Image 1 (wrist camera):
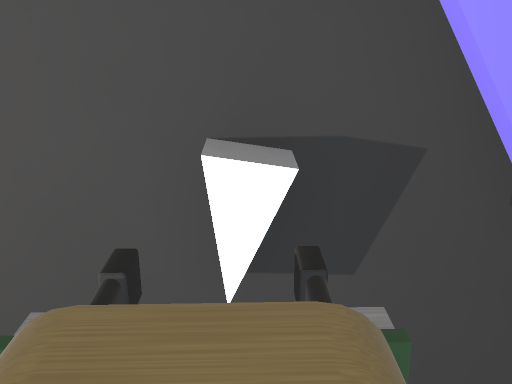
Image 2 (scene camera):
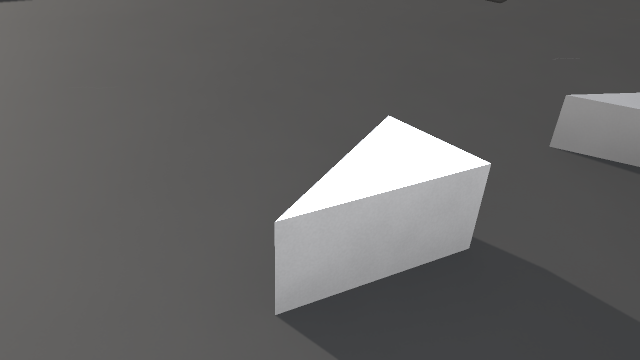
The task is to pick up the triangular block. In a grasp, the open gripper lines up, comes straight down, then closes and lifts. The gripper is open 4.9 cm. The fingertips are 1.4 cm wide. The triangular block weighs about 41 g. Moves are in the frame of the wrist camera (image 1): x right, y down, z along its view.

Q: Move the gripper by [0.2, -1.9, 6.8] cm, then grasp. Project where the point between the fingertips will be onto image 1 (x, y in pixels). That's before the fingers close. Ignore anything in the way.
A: [233, 206]

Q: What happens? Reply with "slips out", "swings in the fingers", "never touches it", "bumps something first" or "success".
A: success
